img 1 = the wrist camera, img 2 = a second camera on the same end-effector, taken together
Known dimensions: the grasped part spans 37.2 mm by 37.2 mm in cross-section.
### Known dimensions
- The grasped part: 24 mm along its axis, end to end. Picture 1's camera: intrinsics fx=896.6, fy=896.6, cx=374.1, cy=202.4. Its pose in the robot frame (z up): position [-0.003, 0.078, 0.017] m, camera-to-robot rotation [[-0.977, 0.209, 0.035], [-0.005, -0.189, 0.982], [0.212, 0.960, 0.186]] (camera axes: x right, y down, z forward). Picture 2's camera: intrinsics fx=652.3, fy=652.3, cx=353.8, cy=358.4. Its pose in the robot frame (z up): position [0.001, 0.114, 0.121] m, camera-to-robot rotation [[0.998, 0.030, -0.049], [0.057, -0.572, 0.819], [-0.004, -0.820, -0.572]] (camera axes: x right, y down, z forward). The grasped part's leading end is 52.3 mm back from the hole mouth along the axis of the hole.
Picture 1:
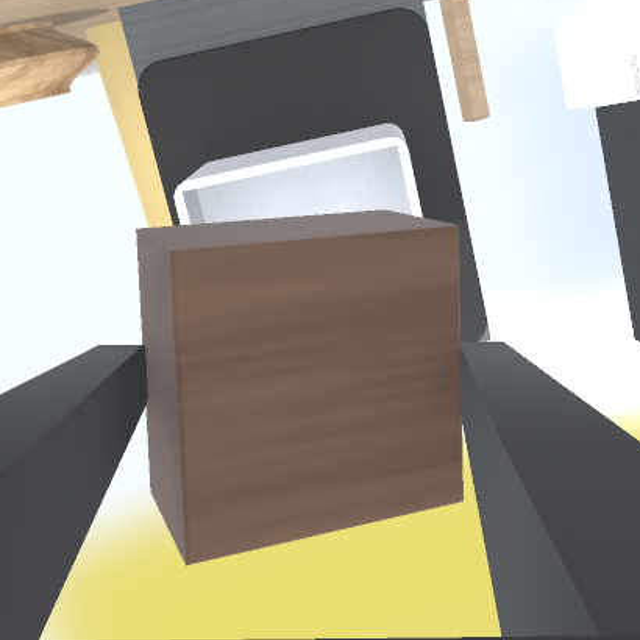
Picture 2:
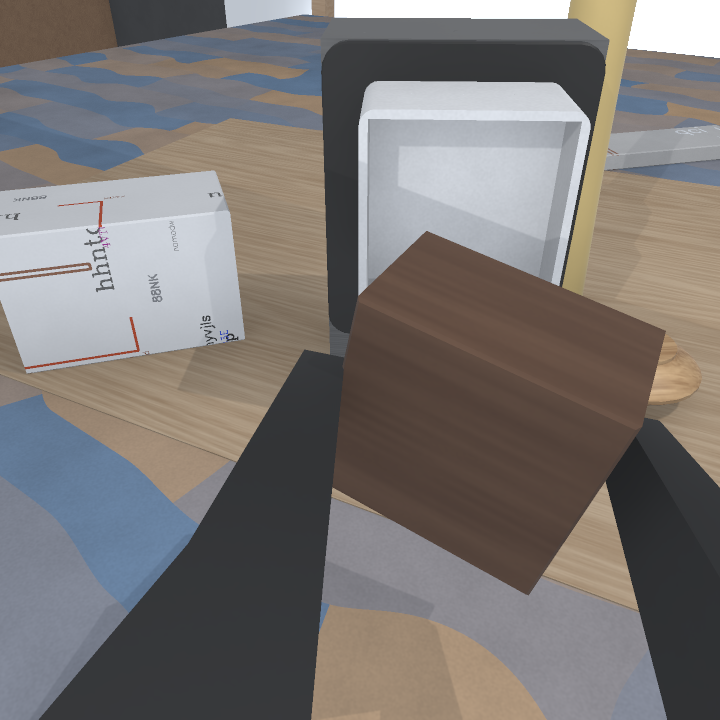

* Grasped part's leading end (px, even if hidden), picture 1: x=271, y=344
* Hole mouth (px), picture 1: x=314, y=272
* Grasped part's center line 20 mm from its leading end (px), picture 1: x=319, y=379
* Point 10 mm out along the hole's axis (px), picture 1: x=310, y=286
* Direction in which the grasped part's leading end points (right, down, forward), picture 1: [-0.41, -0.08, 0.91]
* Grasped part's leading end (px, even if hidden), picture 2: x=500, y=370
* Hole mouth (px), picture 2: x=464, y=220
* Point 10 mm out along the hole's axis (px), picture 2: x=468, y=238
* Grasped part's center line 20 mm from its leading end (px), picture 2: x=458, y=443
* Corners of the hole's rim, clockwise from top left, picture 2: x=367, y=118, x=582, y=121, x=546, y=307, x=366, y=302
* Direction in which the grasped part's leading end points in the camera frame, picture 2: [0.47, -0.51, 0.72]
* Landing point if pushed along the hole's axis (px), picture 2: x=471, y=237
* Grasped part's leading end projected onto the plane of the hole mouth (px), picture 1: x=299, y=255
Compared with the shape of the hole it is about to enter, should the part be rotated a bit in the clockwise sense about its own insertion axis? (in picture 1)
No
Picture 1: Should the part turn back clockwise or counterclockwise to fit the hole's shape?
counterclockwise
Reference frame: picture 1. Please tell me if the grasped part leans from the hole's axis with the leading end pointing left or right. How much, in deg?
Left, 21°
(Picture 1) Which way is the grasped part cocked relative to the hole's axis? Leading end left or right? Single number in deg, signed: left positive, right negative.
21
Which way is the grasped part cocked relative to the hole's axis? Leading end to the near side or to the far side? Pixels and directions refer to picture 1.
Far side
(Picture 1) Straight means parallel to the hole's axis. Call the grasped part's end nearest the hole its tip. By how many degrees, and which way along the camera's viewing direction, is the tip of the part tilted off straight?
12° away from the camera
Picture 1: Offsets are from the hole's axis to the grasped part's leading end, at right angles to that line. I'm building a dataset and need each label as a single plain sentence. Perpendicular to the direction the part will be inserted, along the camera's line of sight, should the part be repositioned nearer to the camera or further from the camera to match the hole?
It should be repositioned further from the camera.
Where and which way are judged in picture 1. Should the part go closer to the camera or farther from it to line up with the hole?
Farther
